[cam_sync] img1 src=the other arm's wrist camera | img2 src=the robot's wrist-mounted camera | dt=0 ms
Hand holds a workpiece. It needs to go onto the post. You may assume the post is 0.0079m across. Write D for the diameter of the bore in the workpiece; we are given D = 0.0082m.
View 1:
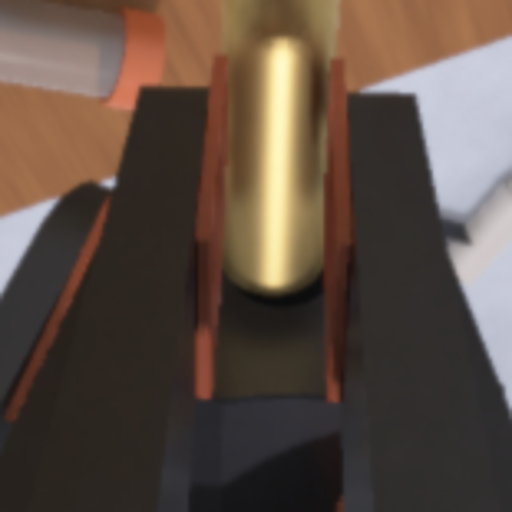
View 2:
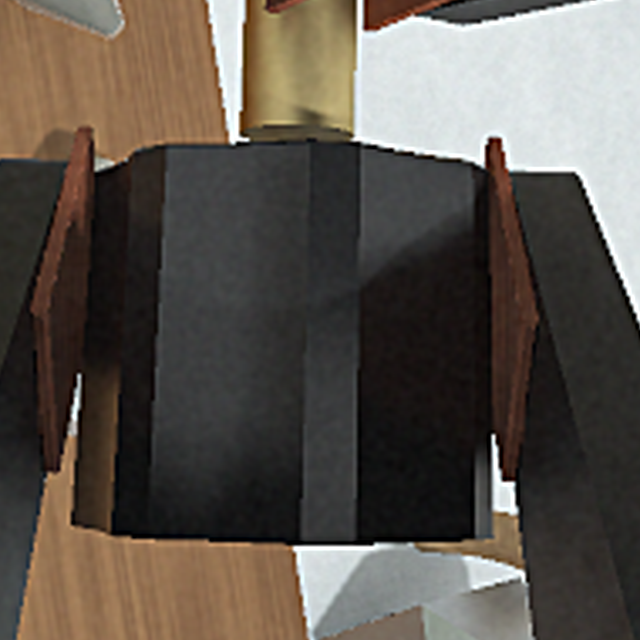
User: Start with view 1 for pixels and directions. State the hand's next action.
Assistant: Shift the workpiece 0.8 mm left and 1.3 mm closer to the camera. Then push it straight on.

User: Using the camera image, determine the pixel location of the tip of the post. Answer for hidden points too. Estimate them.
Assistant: [271, 256]

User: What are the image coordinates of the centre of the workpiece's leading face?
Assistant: [281, 268]

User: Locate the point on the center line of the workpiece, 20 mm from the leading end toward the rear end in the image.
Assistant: [274, 444]

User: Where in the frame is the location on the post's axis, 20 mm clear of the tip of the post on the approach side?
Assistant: [265, 436]

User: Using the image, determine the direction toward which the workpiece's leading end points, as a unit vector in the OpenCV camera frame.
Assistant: [0.04, -0.87, -0.49]

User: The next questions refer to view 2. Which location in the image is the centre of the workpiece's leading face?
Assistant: [295, 176]

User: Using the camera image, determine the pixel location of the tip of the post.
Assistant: [297, 135]

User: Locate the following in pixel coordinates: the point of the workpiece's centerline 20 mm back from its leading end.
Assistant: [287, 483]

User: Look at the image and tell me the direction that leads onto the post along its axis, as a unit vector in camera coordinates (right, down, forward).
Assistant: [0.02, -0.96, 0.28]

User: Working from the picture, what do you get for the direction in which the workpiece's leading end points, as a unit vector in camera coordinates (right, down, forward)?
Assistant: [0.02, -0.96, 0.28]

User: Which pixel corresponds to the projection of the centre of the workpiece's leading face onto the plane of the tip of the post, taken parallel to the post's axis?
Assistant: [296, 140]

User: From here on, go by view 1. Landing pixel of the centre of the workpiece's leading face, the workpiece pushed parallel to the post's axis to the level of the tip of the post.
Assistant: [282, 244]
